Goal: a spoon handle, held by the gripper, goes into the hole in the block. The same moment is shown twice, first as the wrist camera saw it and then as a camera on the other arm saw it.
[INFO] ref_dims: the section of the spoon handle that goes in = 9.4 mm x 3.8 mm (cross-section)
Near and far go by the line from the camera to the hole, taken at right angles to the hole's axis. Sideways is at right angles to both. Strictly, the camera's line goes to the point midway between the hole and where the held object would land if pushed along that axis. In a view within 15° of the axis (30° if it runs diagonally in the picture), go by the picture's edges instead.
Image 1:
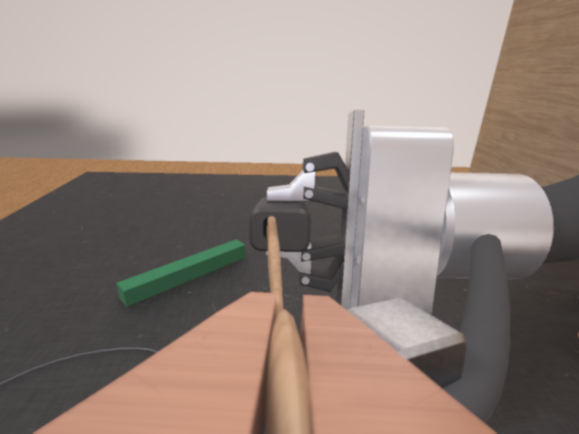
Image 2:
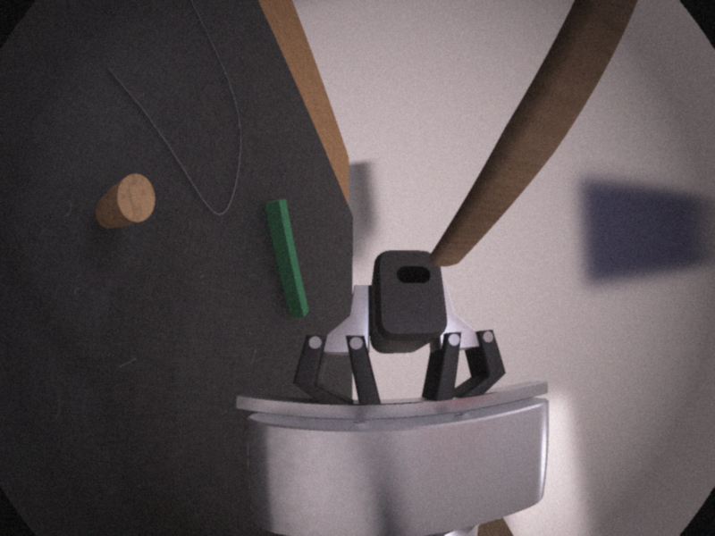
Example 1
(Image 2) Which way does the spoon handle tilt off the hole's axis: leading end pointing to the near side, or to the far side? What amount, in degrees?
far side, 4.7°
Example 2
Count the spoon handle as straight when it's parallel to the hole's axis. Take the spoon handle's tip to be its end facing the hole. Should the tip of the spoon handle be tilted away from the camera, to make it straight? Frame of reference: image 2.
No
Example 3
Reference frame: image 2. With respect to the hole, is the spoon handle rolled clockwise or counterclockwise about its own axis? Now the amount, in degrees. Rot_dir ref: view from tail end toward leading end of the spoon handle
clockwise, 1.2°
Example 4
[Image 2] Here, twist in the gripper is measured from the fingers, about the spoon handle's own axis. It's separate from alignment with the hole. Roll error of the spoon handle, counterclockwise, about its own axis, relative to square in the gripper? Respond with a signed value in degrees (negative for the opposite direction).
0.0
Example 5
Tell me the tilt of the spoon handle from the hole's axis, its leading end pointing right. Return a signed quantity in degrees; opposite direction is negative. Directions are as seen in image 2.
-2.8
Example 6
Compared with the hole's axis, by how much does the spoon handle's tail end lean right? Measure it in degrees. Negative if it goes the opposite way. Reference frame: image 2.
2.8
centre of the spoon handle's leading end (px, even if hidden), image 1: [271, 224]
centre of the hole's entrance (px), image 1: [268, 228]
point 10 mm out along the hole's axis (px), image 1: [267, 233]
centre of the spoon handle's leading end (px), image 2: [441, 262]
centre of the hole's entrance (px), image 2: [413, 274]
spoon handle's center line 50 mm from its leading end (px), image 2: [531, 138]
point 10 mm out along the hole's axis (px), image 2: [419, 261]
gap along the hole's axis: 13.7 mm
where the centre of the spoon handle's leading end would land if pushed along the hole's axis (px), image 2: [430, 280]
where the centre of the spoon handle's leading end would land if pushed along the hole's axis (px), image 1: [273, 218]
